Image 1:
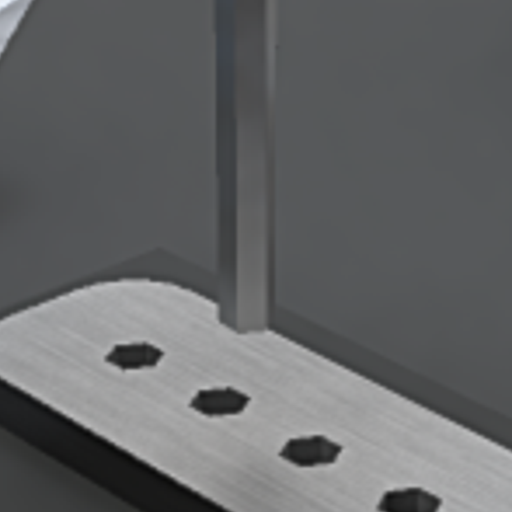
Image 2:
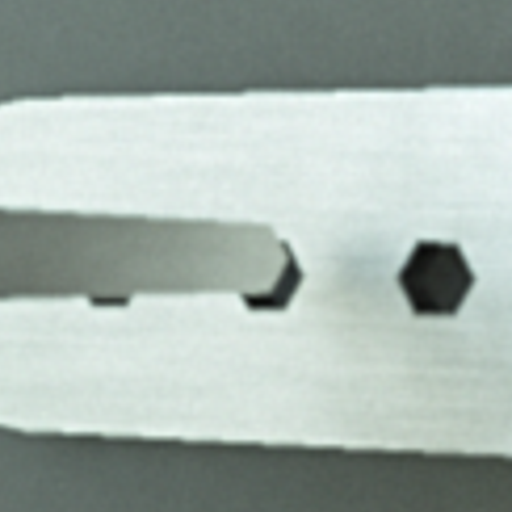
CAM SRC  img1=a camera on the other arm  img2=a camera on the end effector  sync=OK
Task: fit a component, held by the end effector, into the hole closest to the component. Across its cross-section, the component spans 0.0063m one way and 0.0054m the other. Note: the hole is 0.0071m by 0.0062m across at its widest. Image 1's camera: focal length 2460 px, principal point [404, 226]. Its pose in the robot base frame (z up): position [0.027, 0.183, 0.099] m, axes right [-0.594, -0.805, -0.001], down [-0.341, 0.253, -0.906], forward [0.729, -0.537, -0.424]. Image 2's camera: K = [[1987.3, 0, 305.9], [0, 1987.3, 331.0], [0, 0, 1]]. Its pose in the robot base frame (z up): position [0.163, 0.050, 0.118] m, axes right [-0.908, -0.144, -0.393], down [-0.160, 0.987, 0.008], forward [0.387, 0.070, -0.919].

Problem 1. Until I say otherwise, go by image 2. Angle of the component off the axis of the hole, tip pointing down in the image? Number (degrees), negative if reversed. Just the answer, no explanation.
-1
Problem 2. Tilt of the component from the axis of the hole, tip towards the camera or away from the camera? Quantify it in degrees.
Away, 3 degrees
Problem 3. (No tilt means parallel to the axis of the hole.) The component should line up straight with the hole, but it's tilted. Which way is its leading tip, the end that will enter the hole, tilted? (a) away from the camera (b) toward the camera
a
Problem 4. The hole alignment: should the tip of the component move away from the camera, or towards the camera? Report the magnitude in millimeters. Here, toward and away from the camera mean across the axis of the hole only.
Away, 4 mm
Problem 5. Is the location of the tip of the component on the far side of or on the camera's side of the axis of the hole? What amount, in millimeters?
Camera's side, 4 mm
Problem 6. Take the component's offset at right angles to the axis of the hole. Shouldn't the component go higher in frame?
No
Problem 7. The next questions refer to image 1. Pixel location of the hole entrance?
[219, 401]
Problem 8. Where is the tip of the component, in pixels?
[247, 322]
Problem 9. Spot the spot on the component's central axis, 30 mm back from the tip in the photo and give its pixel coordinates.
[245, 70]
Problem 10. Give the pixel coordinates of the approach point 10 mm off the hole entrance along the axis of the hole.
[216, 321]
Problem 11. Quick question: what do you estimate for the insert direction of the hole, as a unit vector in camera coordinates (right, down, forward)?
[0.00, 0.91, 0.42]
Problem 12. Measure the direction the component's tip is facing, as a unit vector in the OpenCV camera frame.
[-0.03, 0.88, 0.48]
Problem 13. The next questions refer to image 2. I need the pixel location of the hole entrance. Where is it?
[266, 275]
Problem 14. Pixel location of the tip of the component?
[252, 257]
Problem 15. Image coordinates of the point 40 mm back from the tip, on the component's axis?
[8, 254]
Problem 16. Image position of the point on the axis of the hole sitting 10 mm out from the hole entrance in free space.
[215, 273]
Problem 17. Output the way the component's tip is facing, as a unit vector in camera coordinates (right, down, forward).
[0.34, -0.03, 0.94]
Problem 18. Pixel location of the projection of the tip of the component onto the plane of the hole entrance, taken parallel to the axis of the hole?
[306, 260]
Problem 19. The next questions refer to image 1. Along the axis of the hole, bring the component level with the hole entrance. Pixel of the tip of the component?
[250, 409]
